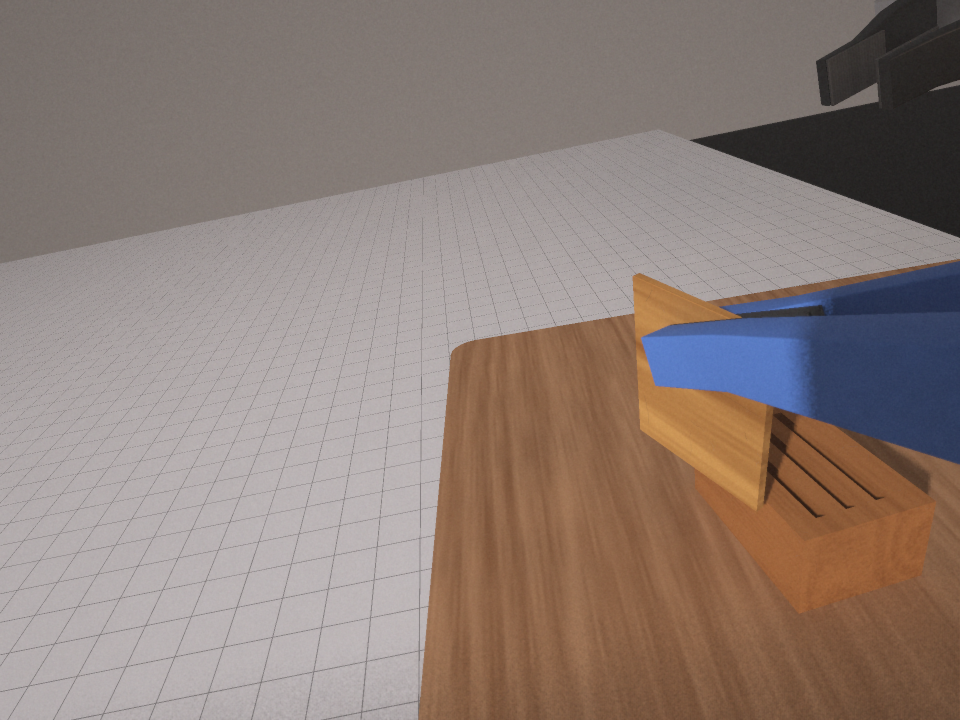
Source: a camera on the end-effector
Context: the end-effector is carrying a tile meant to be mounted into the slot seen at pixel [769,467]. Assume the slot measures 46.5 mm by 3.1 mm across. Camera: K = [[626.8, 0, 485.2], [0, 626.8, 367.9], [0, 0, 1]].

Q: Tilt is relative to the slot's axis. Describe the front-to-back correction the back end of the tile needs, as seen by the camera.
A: Leaning away from the camera
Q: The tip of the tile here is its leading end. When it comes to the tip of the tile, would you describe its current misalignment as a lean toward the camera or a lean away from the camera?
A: Away
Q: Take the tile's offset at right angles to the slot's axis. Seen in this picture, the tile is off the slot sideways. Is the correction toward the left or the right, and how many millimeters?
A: Toward the right, 20.4 mm
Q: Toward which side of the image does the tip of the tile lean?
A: Left
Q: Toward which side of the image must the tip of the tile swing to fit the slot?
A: Right
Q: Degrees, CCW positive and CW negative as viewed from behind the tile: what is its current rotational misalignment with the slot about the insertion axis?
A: 18°
